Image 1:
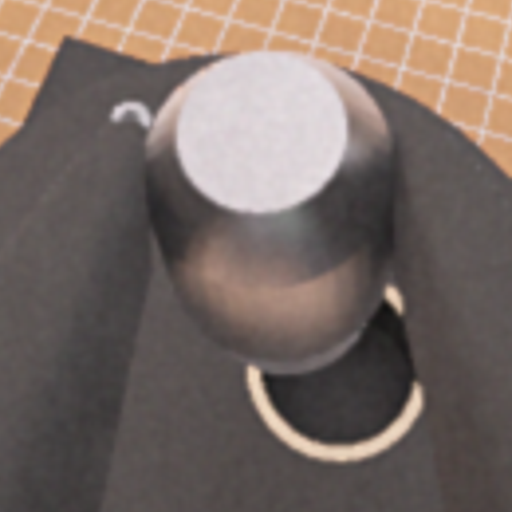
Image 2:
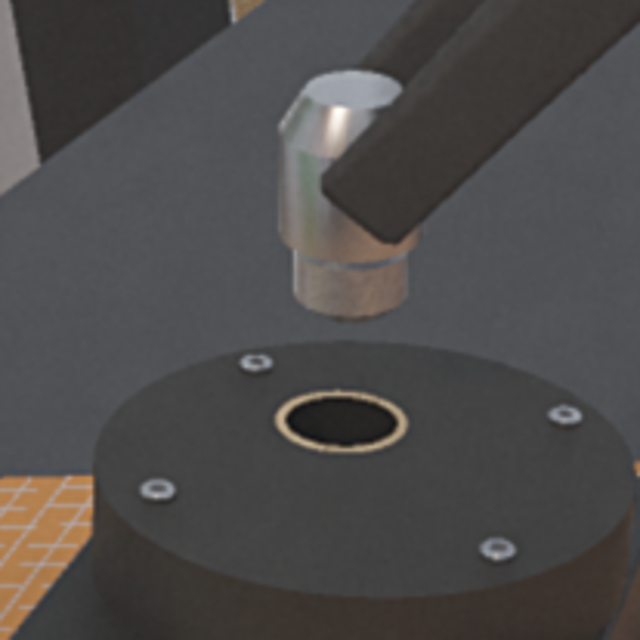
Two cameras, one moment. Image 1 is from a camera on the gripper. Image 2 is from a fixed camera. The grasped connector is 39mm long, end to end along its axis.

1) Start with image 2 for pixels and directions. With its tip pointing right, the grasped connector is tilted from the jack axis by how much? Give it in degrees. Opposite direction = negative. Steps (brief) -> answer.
Tip at x=351, y=305
30 mm back along its center line: x=353, y=142
If it were straight, that would be at x=362, y=140
The difference has a component of 9.1 px left
At about 6.19 px/mm, that's 9.1 / 6.19 = 1.5 mm
Its back end leans asin(1.5 / 30) = 3° that way, so its tip points right
Answer: 3
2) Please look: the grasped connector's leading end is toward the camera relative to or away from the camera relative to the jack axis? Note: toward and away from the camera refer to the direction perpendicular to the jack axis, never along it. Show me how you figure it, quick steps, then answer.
Image 2: tip at x=351, y=305, jack at x=341, y=421
Image 1: tip at x=289, y=294, jack at x=338, y=360
Let g be the gap along the axis, d the offset away from image 2's camera, and s the offset to the right in image 2
s ≈ 0.3 mm
In image 2 it looks 19.5 mm out along the axis: 0.89 g + 0.46 d = 19.5
In image 1 it looks -5.3 mm across the axis (right is positive): 1.0 d - 0.06 s = -5.3
Solving: g = 24.6 mm, d = -5.3 mm
Answer: Toward
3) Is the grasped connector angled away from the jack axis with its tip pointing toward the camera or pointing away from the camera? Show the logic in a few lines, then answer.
If it were straight, the grasped connector would be seen about 65° from end-on
It's seen about 63° from end-on
Its back end leans 65 - 63 = 2° toward the camera, so its tip points away from the camera
Answer: Away
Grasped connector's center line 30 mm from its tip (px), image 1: x=269, y=174
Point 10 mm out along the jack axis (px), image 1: x=338, y=335
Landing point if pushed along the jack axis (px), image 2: x=342, y=435
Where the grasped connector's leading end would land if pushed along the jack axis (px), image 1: x=294, y=360
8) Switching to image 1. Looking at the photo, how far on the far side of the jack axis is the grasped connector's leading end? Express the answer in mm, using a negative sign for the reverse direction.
0.2
